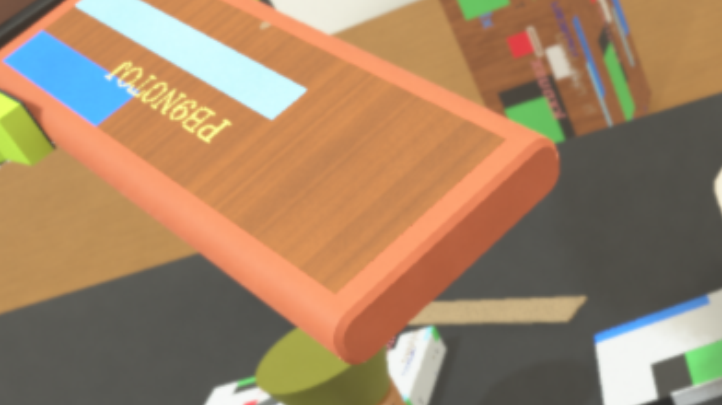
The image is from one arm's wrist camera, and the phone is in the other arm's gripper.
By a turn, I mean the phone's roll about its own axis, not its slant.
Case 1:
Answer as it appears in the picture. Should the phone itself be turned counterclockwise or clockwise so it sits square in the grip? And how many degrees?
clockwise, 2°

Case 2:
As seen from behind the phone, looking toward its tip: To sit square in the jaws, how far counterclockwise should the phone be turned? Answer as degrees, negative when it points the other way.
2

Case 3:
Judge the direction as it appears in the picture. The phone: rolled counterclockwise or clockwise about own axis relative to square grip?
counterclockwise

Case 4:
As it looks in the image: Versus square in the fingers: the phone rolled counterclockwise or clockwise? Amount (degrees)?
counterclockwise, 2°
